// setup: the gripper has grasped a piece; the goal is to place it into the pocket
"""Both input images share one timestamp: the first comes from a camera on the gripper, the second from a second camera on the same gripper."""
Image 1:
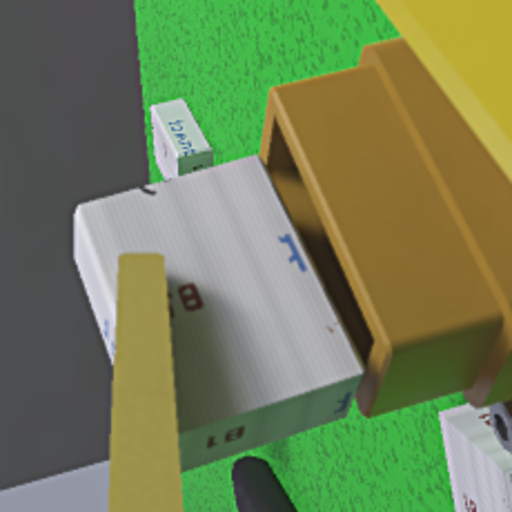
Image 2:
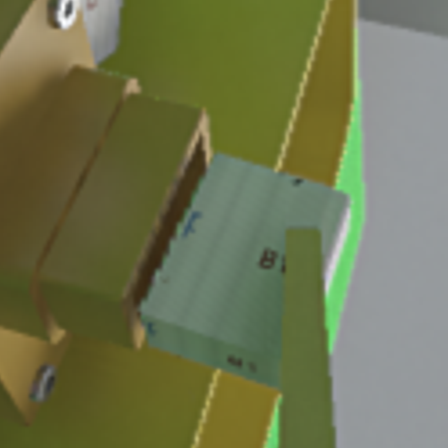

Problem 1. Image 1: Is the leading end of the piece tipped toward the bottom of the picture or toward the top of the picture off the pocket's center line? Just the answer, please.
up
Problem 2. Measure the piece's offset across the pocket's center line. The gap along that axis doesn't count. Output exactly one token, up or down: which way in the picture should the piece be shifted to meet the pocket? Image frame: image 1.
up
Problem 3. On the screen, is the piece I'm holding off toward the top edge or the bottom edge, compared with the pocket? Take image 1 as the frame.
bottom
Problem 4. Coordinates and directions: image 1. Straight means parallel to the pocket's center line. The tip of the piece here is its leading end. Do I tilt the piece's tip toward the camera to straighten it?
Yes.
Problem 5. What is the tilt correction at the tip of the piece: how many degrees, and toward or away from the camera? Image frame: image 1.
2° toward the camera
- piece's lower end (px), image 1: [305, 280]
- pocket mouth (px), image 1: [314, 248]
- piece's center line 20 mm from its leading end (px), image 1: [117, 338]
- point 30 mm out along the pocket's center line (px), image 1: [27, 324]
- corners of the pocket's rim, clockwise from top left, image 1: [274, 114], [374, 340], [357, 391], [265, 173]
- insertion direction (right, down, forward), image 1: [0.96, -0.21, 0.18]
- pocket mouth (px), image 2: [173, 226]
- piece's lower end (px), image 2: [179, 244]
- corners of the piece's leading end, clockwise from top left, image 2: [210, 157], [213, 189], [145, 337], [139, 309]
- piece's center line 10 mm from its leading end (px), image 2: [248, 266]
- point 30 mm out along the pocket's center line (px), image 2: [385, 281]
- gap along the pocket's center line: 2 mm
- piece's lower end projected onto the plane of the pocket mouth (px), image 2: [165, 241]
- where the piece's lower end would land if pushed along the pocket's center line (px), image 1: [324, 275]
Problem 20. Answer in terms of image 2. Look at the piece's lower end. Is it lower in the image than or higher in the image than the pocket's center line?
lower
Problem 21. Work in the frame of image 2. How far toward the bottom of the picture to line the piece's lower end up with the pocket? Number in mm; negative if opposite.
-2
